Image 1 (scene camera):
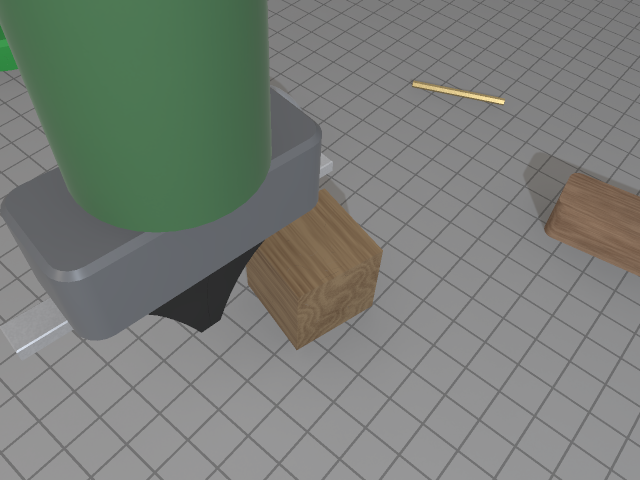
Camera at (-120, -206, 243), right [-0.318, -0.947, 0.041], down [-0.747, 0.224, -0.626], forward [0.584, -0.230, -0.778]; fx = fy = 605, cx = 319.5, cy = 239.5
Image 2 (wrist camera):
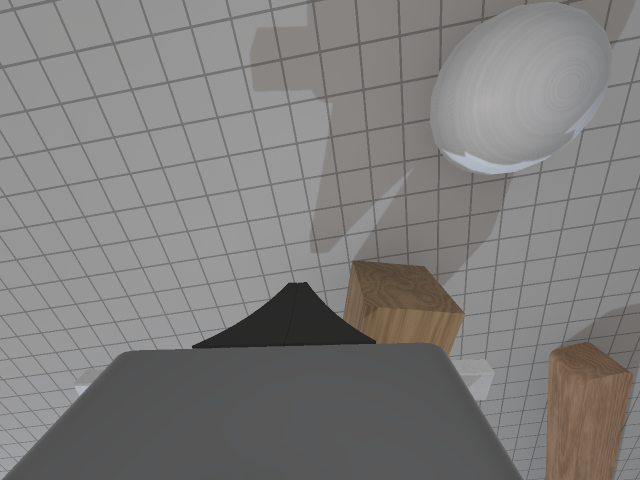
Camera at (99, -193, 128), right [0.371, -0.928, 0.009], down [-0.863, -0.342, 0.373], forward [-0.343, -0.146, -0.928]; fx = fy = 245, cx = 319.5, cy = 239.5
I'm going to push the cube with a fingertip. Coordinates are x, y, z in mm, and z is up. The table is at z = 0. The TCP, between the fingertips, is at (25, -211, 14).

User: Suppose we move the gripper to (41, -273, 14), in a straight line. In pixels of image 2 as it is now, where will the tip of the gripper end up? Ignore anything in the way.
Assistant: (412, 302)

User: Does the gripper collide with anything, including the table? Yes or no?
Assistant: Yes
